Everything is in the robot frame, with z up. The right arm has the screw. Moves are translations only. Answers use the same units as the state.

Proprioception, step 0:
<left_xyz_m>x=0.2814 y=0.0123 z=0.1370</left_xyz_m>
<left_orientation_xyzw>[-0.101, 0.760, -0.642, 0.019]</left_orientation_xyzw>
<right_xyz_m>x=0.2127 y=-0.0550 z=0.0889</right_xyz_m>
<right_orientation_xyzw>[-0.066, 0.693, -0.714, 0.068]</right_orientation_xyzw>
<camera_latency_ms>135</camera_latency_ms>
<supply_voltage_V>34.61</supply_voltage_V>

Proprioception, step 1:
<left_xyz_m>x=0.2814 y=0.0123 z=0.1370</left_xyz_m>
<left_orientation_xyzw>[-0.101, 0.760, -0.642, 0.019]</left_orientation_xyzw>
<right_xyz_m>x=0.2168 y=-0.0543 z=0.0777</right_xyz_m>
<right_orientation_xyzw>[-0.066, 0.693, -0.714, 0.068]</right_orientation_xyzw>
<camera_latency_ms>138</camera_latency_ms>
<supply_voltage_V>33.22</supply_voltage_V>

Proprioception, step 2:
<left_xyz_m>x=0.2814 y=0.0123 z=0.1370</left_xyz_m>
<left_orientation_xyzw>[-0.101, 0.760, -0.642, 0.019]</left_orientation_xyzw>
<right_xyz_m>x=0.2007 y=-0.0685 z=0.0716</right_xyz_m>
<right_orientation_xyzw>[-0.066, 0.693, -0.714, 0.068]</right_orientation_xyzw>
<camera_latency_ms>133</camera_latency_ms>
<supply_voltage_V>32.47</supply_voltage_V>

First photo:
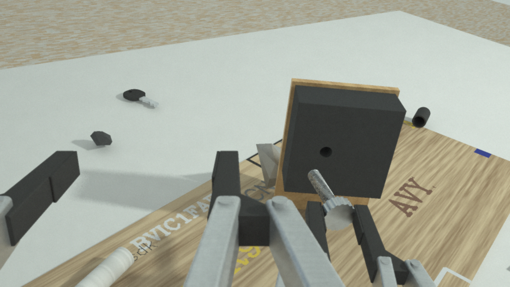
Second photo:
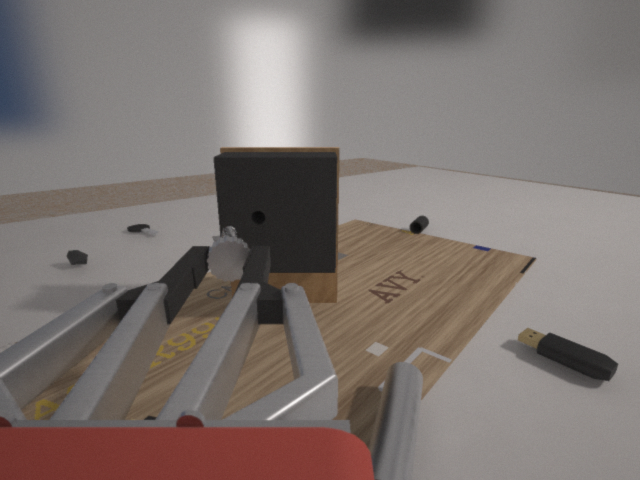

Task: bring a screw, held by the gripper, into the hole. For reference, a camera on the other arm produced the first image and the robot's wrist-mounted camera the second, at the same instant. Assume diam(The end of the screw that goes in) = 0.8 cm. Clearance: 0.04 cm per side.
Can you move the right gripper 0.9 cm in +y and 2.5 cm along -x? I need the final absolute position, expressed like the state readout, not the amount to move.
x=0.1757 y=-0.0595 z=0.0716
